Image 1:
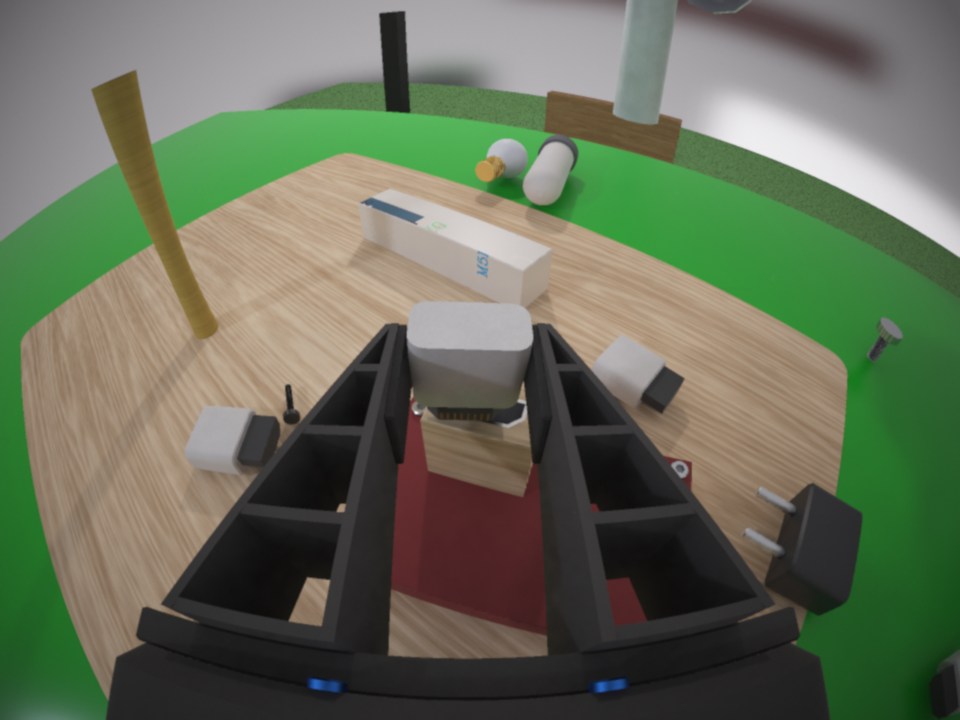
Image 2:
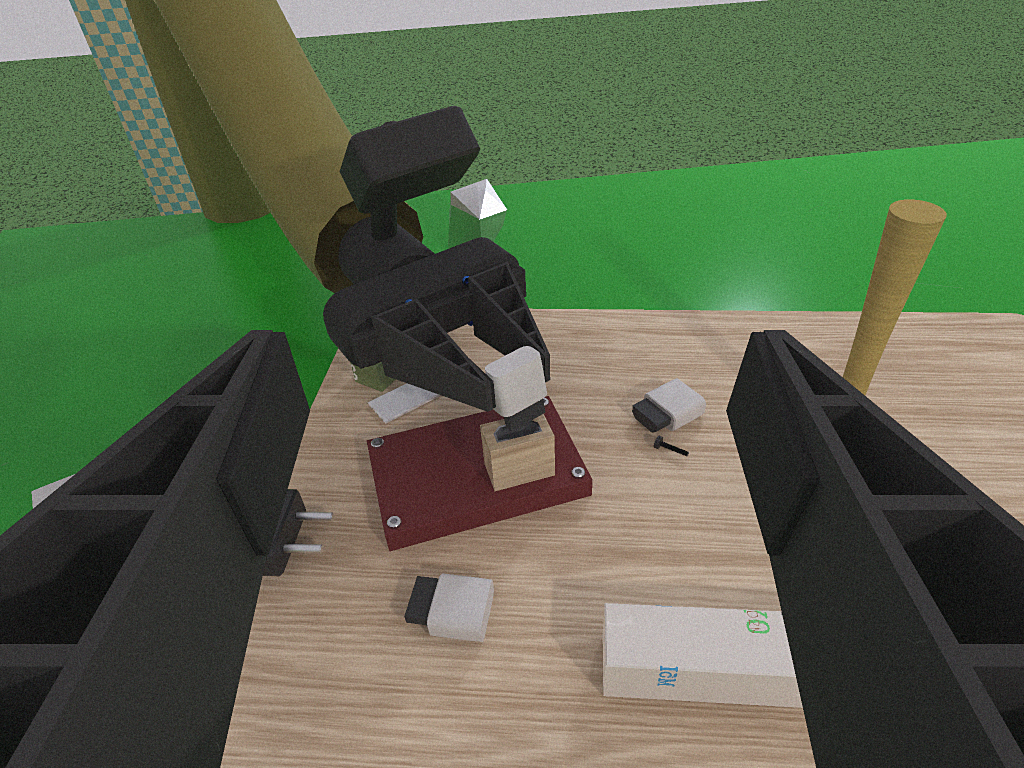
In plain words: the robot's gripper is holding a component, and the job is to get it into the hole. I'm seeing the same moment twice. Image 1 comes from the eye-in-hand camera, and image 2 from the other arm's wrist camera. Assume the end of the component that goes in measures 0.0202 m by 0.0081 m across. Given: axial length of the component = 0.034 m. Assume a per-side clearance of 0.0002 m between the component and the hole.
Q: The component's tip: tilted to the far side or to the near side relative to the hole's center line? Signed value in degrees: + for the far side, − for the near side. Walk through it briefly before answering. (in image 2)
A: If it were straight, the component would be seen about 46° from end-on
It's seen about 52° from end-on
Its tail end leans 52 - 46 = 6° to the far side, so its tip points to the near side
Final answer: -6
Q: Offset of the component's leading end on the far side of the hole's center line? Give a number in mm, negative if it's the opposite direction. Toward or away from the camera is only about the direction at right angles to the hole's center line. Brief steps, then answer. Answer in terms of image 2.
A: Image 2: tip at (524, 418), hole at (516, 429)
Image 1: tip at (464, 407), hole at (486, 406)
Let g be the gap along the axis, d the offset away from image 2's camera, and s the offset to the right in image 2
s ≈ 3.9 mm
In image 2 it looks 5.1 mm out along the axis: 0.71 g + 0.7 d - 0.01 s = 5.1
In image 1 it looks -0.5 mm out along the axis: 0.61 g - 0.69 d + 0.38 s = -0.5
Solving: g = 2.4 mm, d = 5.0 mm
Final answer: 5.0
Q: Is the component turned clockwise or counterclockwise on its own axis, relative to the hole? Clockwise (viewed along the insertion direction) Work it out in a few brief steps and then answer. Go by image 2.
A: Across its tip, its midline runs from (507, 428) to (540, 409)
Matched to the hole, that would run from (504, 424) to (543, 412)
So it's rolled about 18° counterclockwise
Final answer: counterclockwise
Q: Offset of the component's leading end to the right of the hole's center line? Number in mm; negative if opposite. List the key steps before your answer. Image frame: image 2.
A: Tip at (524, 418), hole at (516, 429)
Gap along the axis ≈ 2.3 mm
Pushed straight in, it lands at (524, 422)
Its miss has a component of 8.1 px right
Scale that way ≈ 2.06 px/mm
Offset = 8.1 / 2.06 = 3.9 mm
Final answer: 3.9
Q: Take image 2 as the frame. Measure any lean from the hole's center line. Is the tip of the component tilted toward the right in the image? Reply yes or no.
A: yes
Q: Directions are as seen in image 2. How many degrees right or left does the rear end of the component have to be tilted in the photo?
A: 6° right.
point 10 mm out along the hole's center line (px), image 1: (487, 383)
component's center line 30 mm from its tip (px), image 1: (469, 337)
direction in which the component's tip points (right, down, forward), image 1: [-0.04, 0.59, 0.81]
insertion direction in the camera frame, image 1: [0.00, 0.69, 0.72]
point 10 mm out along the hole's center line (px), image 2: (515, 414)
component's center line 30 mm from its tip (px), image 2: (513, 368)
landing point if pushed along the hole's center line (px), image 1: (464, 412)
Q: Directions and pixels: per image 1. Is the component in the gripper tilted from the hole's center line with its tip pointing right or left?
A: left
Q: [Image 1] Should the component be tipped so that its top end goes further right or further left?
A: left
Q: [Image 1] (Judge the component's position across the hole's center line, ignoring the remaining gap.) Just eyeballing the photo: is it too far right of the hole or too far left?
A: It's too far left.
